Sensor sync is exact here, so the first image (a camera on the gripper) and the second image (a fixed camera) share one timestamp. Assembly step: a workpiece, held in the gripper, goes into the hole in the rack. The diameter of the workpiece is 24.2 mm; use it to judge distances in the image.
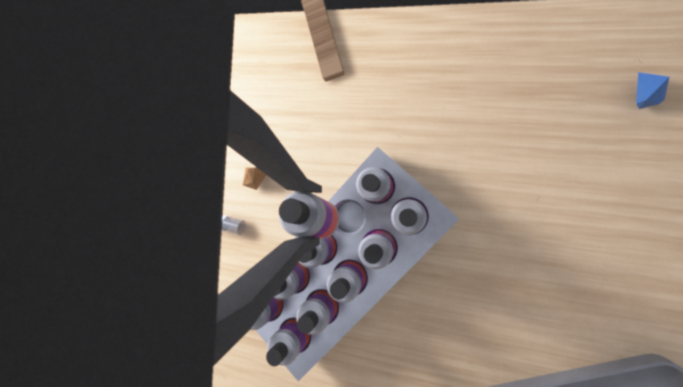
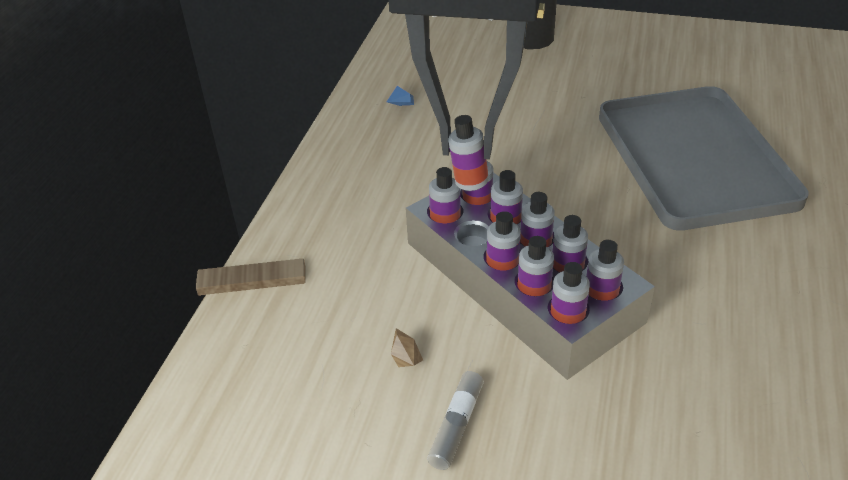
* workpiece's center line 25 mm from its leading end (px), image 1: (309,216)
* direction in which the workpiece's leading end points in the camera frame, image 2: [0.15, 0.74, 0.66]
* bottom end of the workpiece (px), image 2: (472,181)
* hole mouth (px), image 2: (473,233)
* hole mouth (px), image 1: (348,217)
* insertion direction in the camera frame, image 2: [0.04, 0.73, 0.68]
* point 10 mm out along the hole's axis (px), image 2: (473,223)
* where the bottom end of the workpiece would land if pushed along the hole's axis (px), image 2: (472,237)
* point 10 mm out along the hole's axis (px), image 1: (345,217)

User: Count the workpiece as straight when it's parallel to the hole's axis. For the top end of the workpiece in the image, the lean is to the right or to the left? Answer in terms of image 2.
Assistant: left

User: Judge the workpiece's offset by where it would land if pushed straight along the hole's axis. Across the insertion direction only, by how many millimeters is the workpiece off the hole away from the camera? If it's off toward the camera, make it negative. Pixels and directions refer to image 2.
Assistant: -5.4 mm
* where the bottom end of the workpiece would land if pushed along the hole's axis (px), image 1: (341,216)
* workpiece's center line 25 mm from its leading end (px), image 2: (468,153)
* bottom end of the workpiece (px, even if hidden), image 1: (322,219)

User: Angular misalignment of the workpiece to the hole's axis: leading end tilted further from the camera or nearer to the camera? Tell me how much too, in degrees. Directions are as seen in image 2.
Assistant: 1 degree nearer

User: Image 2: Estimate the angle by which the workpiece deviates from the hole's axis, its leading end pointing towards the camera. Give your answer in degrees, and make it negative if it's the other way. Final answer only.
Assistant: 1

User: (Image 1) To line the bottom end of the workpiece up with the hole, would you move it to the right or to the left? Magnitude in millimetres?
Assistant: 5.4 mm right
